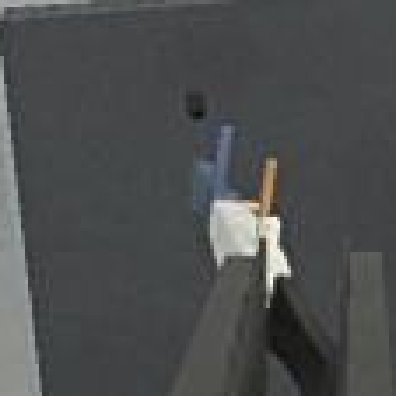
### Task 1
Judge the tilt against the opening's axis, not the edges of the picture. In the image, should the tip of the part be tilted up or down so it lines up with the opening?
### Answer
down
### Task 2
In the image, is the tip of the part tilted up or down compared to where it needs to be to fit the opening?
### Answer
up
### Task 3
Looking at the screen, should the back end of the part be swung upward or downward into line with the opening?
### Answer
upward
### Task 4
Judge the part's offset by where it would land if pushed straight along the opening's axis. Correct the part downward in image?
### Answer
No
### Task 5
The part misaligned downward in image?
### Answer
Yes
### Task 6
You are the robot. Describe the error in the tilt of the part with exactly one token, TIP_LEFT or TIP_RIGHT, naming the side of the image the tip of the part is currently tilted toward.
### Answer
TIP_LEFT
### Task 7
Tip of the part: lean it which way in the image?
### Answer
Right
